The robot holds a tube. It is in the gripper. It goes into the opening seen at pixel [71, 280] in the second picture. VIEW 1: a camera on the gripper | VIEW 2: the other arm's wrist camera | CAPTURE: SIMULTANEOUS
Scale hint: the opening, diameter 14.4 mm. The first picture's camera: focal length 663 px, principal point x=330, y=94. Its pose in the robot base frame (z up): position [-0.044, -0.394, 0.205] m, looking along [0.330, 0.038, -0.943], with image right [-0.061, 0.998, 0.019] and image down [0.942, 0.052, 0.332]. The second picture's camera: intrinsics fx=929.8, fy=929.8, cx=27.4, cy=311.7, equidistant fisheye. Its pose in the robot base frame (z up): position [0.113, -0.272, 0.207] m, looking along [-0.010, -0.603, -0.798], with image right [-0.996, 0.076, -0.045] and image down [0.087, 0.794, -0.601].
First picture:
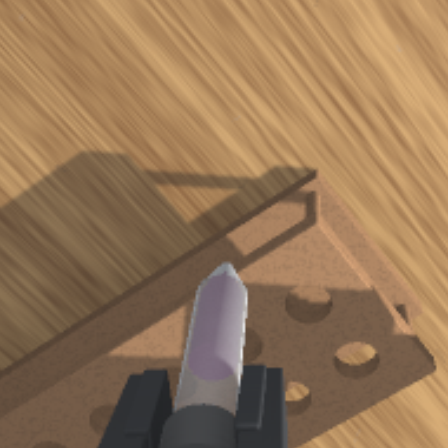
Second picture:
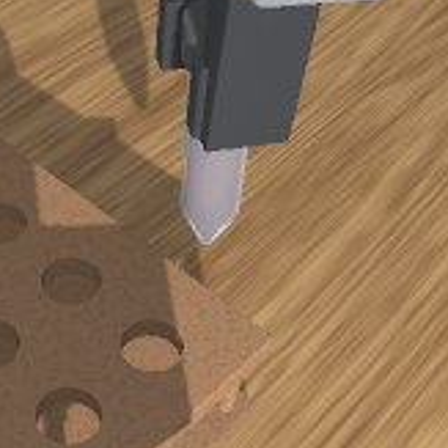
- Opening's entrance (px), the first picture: x=239, y=345
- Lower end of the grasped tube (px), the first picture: x=226, y=267
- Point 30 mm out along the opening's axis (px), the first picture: x=227, y=422
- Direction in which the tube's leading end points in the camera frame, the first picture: [-0.06, -0.37, 0.93]
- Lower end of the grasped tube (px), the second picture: x=205, y=238
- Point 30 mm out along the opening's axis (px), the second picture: x=69, y=192
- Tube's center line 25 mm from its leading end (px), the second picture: x=213, y=166
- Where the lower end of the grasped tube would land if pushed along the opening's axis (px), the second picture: x=203, y=257
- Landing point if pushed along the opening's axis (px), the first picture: x=229, y=254
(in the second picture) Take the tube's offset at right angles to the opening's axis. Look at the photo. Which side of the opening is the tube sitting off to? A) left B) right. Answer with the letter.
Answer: B
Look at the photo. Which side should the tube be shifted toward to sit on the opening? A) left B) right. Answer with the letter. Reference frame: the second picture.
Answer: A
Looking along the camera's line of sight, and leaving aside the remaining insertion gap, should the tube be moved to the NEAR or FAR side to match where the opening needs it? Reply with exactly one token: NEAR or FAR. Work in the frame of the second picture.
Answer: NEAR
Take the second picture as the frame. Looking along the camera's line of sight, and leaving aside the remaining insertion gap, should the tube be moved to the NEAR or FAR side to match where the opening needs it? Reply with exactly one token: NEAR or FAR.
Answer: NEAR
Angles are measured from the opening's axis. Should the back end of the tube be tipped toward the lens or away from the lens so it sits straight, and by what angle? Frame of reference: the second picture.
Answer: Away from the lens, 2.8°
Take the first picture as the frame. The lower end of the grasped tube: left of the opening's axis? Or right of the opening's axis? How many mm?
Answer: Left, 8.2 mm
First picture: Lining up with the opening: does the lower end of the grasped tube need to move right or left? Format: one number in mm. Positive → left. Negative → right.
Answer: -8.2
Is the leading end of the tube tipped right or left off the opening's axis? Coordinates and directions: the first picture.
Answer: Left
